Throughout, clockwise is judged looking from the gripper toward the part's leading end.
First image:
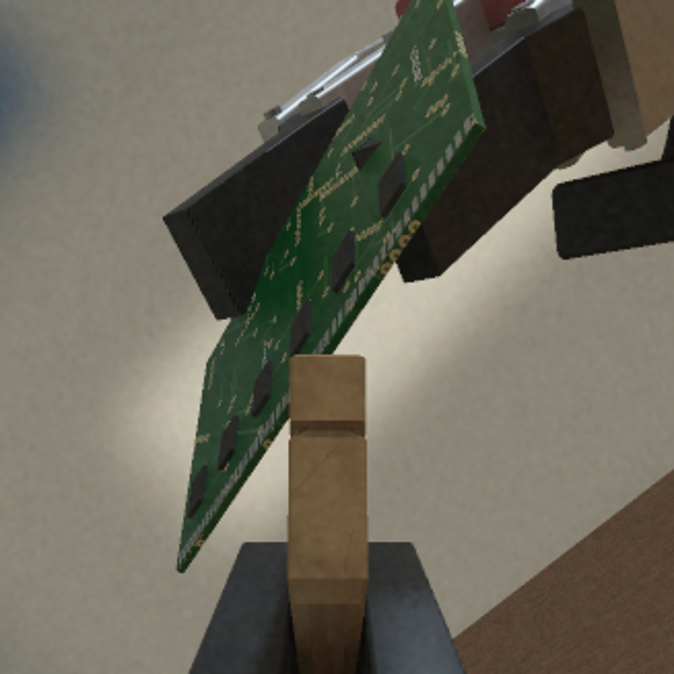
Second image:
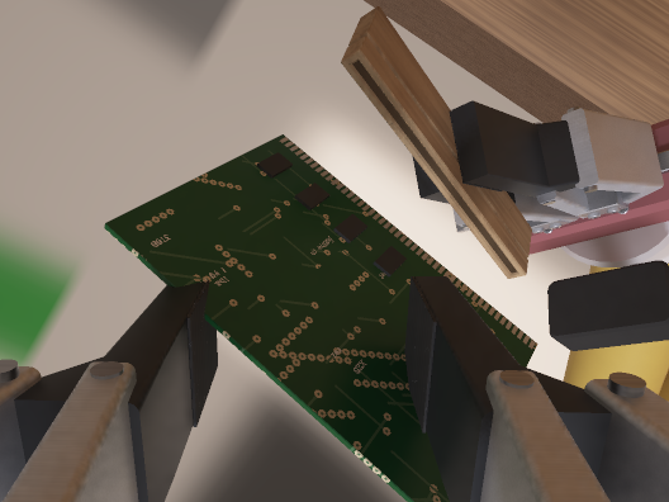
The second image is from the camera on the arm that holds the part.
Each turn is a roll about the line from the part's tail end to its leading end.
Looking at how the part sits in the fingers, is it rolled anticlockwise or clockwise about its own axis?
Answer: clockwise
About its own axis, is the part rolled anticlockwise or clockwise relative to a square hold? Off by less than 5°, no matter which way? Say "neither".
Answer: clockwise
